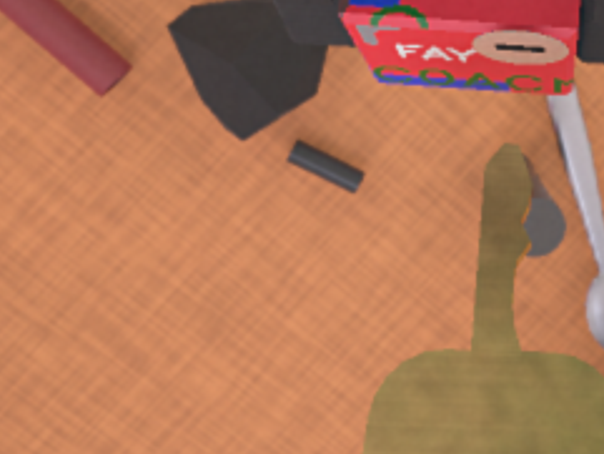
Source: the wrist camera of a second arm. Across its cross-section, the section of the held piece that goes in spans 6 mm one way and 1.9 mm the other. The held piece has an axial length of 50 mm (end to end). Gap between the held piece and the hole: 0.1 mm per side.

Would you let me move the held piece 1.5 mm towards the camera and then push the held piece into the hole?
No. Swing the held piece's tail end 16 degrees away from the camera, pivoting on its leading end. Then make that move, and slide it straight in.
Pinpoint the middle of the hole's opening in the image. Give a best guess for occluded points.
(520, 48)
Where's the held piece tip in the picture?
(511, 147)
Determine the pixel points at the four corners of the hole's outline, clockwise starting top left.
(495, 43), (545, 46), (545, 52), (496, 49)
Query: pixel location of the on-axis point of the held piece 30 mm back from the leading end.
(497, 406)
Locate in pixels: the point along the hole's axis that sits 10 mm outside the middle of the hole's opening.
(513, 126)
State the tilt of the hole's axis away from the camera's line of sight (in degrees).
70 degrees
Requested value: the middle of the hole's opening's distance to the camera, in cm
11.4 cm
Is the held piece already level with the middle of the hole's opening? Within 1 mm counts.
No
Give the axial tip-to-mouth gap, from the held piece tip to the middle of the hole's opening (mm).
12.3 mm
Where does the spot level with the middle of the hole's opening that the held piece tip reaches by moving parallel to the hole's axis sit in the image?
(519, 51)
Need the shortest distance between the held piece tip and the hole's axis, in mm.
1.5 mm
